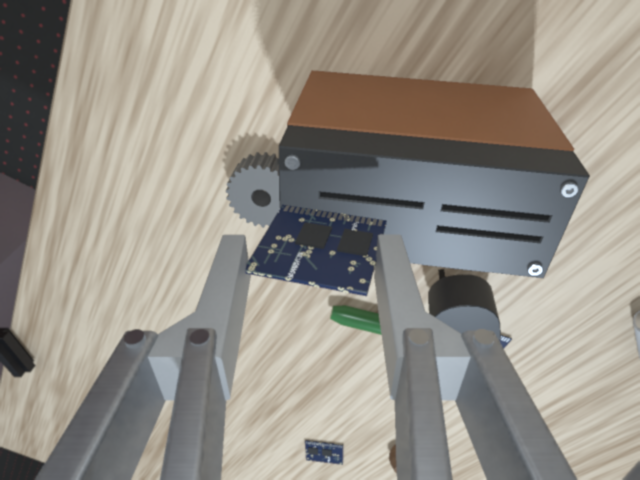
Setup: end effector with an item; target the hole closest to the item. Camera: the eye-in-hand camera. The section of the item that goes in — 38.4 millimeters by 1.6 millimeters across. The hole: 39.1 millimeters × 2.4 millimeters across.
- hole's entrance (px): x=370, y=200
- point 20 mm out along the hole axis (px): x=368, y=230
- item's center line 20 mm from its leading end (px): x=318, y=247
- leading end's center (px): x=333, y=213
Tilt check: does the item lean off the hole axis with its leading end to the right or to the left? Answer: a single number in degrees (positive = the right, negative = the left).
8
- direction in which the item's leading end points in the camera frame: [0.26, -0.59, 0.76]
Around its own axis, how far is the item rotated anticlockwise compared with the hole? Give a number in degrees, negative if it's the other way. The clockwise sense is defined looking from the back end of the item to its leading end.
2
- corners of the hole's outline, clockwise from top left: x=320, y=192, x=423, y=203, x=422, y=208, x=319, y=197
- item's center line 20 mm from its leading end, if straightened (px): x=326, y=248
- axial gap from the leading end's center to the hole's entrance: 13.8 mm
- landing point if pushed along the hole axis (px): x=337, y=193
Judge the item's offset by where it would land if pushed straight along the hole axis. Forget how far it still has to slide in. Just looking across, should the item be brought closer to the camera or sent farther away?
farther away
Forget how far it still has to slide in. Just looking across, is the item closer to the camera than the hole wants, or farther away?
closer
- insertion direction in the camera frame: [0.13, -0.60, 0.79]
